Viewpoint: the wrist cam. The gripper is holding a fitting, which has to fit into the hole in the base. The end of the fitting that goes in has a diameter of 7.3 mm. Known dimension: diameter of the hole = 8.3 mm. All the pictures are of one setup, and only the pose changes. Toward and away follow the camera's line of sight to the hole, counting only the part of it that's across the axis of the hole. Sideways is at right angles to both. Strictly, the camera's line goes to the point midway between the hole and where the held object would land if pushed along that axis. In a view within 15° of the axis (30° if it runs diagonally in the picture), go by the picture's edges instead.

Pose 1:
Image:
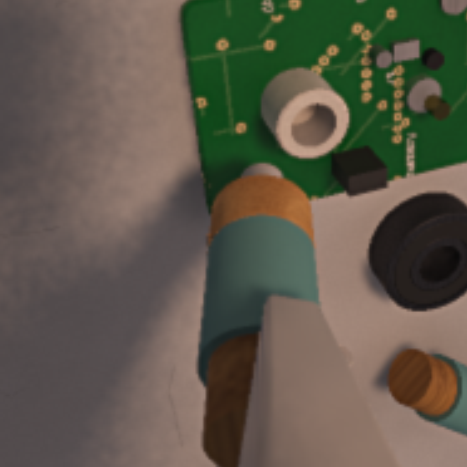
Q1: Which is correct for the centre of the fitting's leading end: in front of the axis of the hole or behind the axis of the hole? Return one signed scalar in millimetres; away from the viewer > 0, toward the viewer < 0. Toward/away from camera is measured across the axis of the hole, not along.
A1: 2

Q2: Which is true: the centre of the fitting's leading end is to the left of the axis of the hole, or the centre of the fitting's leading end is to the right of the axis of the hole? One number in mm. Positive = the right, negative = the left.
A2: -12

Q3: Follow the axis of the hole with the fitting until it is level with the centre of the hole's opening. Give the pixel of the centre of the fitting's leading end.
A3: (259, 176)

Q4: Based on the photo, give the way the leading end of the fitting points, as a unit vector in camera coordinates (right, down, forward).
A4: [-0.02, -0.53, 0.85]

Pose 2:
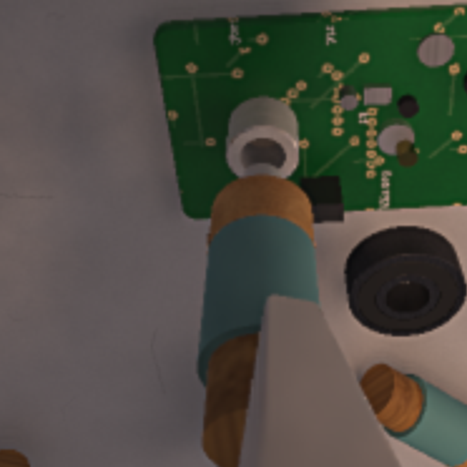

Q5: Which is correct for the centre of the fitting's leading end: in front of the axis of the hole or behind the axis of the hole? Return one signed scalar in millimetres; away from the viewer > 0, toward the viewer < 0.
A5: 0

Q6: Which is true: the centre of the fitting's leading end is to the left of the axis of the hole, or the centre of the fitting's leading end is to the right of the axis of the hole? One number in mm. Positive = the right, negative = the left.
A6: 0

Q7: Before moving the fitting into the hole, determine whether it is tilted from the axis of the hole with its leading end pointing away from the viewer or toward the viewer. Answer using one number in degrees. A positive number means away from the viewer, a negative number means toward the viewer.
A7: 0

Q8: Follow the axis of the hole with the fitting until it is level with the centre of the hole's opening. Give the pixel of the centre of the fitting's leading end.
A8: (262, 154)

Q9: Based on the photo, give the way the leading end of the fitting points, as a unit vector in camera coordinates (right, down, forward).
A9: [-0.02, -0.53, 0.85]

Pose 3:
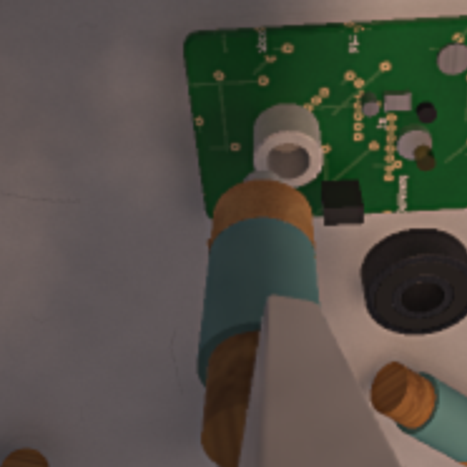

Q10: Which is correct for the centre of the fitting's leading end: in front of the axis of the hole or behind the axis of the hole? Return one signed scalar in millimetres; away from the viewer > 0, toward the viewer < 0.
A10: -2

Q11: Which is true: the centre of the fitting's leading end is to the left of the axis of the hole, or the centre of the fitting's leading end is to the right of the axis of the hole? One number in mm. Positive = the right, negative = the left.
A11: -5

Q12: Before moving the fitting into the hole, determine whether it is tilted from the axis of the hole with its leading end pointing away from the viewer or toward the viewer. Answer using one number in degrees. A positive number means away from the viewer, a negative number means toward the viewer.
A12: 3

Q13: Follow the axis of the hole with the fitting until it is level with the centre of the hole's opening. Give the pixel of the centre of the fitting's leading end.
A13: (262, 151)

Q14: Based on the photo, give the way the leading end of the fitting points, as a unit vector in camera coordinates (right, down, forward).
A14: [-0.01, -0.50, 0.87]

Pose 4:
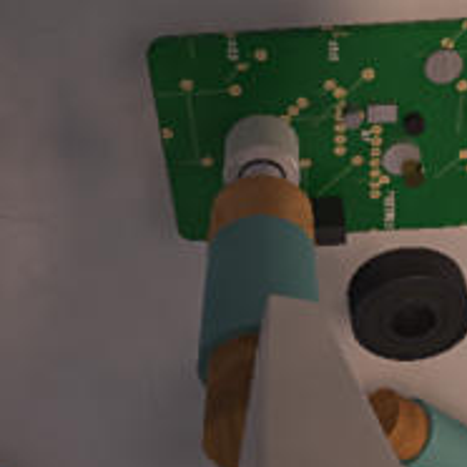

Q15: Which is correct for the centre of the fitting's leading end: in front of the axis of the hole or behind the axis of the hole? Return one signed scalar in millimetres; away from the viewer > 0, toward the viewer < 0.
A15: 0

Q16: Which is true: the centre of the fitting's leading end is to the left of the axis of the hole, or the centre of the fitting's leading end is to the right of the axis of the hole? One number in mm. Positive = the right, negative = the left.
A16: 0

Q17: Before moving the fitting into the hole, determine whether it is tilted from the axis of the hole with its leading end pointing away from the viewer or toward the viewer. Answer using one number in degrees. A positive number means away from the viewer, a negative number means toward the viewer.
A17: 0

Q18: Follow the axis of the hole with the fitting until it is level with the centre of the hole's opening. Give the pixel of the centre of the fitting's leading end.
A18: (261, 178)

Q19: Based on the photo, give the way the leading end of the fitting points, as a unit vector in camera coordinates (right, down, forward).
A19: [-0.02, -0.53, 0.85]

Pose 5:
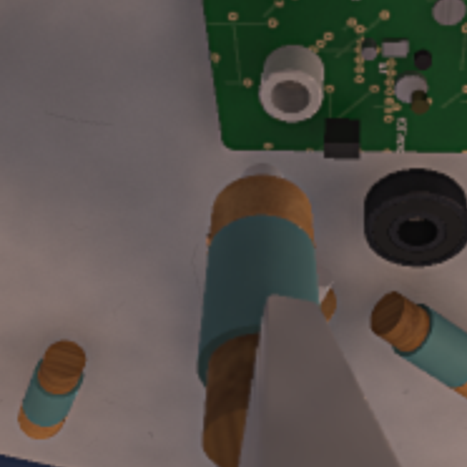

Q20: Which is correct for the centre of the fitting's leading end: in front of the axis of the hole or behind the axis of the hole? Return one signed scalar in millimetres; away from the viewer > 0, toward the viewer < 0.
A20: -3

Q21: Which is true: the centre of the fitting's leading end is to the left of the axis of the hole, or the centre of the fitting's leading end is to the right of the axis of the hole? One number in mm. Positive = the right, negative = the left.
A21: -3

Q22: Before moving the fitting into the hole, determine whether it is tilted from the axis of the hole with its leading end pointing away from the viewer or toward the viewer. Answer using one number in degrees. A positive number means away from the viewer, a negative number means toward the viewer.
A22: 5

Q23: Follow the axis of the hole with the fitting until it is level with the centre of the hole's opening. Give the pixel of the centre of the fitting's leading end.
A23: (277, 85)

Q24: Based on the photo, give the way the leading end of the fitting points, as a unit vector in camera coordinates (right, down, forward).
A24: [-0.02, -0.53, 0.85]
